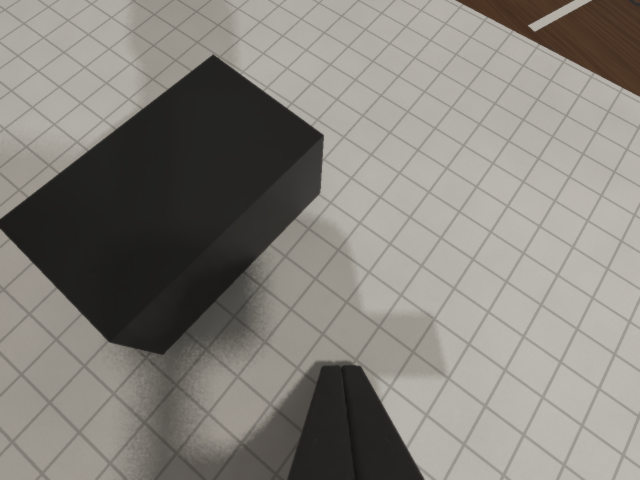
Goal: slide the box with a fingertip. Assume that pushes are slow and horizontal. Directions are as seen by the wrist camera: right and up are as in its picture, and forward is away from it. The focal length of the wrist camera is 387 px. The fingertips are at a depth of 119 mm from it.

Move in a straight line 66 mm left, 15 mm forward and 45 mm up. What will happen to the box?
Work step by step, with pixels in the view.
The push goes from (340, 374) to (147, 228).
In the view, it goes mostly left.
The center of mass is at (188, 205). Projected to the push's height, it's at (198, 221).
The push's line passes below the center of mass.
Pushing left, below the center of mass, turns it clockwise.
Answer: It slides, and turns clockwise by about 40° (seen from above).
